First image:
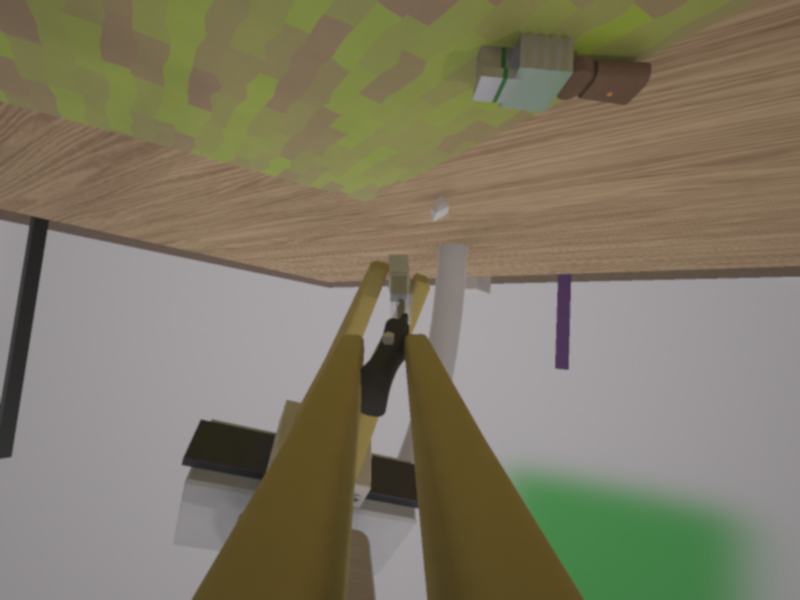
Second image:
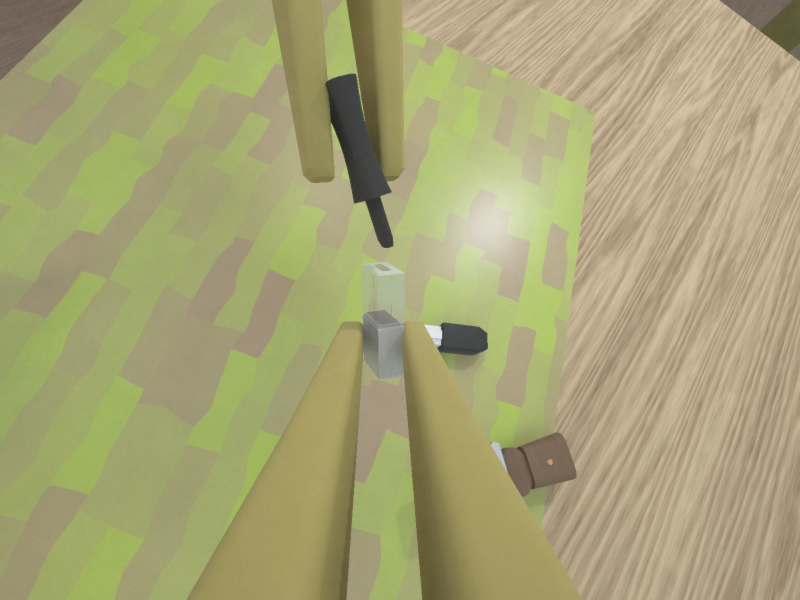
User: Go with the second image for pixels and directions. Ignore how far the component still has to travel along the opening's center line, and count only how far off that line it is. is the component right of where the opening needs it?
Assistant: yes
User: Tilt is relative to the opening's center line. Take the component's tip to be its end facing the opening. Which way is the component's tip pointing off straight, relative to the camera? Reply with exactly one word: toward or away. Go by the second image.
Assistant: toward
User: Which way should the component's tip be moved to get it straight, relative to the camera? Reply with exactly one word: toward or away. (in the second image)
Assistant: away
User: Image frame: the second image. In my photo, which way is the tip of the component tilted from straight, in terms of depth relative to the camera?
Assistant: Toward the camera
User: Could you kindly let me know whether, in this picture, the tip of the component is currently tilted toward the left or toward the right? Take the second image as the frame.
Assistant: The tip is tilted toward the right.
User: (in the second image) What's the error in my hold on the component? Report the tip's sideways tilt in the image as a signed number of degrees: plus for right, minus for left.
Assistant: 17°
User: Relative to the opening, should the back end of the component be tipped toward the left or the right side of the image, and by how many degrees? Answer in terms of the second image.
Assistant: Toward the right side, 17 degrees
